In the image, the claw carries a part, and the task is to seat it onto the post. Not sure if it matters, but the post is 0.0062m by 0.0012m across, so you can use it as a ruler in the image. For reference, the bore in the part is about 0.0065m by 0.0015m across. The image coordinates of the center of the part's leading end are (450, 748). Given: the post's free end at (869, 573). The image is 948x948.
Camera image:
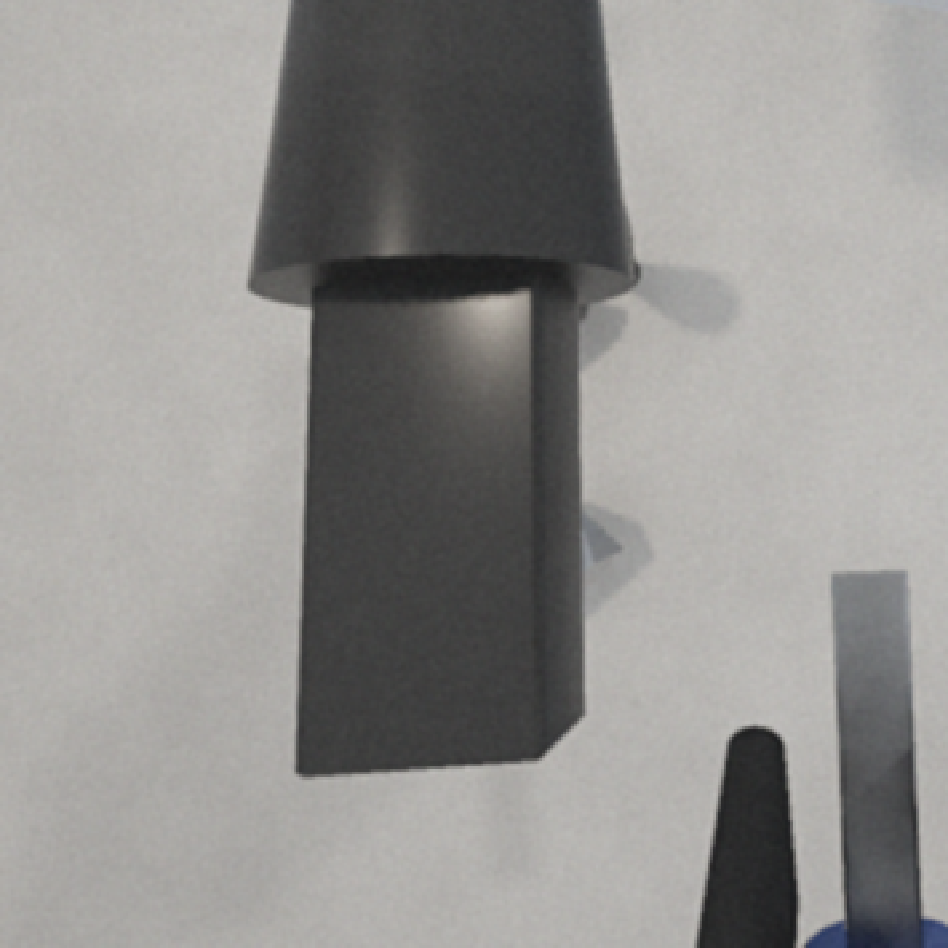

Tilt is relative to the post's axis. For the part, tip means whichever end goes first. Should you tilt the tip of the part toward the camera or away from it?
away
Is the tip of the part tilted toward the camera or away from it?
toward
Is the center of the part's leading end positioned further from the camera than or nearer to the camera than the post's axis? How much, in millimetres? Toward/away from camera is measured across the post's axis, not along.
Nearer, 24 mm
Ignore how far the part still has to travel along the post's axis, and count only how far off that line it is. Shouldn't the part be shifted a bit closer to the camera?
No
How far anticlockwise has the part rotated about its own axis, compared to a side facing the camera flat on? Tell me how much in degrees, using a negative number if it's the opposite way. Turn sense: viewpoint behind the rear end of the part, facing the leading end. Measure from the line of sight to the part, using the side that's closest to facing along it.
-25.7
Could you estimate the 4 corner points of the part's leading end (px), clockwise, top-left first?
(289, 781), (369, 734), (588, 719), (543, 763)
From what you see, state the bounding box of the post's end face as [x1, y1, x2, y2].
[830, 569, 908, 577]
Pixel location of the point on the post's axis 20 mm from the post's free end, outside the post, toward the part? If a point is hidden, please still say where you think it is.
(858, 321)
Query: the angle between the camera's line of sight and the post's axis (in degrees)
74.0°
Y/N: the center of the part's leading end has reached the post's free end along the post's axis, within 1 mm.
Yes
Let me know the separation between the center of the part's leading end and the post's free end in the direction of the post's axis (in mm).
1 mm
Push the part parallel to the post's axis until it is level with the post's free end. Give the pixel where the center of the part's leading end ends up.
(450, 761)
